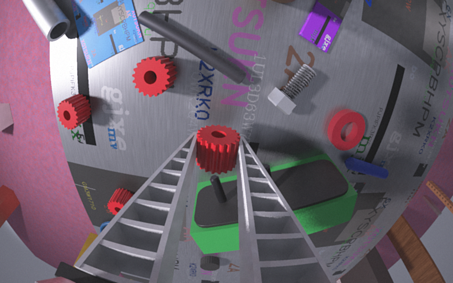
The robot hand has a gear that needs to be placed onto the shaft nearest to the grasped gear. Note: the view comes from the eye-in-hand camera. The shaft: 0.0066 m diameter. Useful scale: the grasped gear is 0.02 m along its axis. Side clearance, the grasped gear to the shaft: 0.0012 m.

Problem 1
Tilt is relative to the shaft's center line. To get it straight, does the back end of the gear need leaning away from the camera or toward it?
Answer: Away from the camera

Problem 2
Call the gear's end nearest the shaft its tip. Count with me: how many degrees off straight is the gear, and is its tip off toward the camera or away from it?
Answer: 8 degrees, away from the camera.

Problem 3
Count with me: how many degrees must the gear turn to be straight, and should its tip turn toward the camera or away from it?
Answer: 8 degrees, toward the camera.

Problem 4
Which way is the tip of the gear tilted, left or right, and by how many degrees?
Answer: Left, 19 degrees

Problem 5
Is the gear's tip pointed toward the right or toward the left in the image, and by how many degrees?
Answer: Toward the left, 19°

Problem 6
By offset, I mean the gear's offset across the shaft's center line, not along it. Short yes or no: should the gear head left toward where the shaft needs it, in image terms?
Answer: Yes

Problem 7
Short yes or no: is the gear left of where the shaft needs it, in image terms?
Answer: No
